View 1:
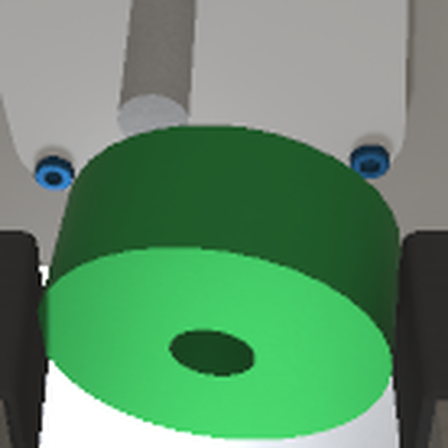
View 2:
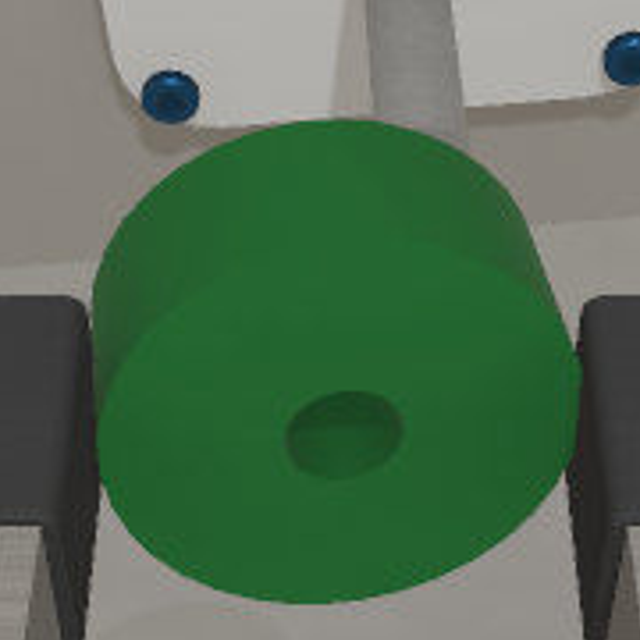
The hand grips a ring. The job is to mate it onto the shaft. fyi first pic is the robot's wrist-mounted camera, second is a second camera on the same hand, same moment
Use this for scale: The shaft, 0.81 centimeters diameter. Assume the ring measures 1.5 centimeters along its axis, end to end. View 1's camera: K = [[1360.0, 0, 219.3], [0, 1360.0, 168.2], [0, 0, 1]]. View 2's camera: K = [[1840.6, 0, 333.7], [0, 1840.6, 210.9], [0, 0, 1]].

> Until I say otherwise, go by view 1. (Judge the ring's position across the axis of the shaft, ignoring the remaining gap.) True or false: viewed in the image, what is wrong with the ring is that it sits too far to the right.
True
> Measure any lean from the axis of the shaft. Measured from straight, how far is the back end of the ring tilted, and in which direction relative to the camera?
6.2°, away from the camera
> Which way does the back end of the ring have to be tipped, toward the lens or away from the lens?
Toward the lens
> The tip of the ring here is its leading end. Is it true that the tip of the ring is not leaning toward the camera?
No
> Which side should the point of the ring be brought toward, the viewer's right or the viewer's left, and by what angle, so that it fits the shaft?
The viewer's left, 6.0°
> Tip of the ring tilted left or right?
Right
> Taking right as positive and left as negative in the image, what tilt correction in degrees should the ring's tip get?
-6.0°
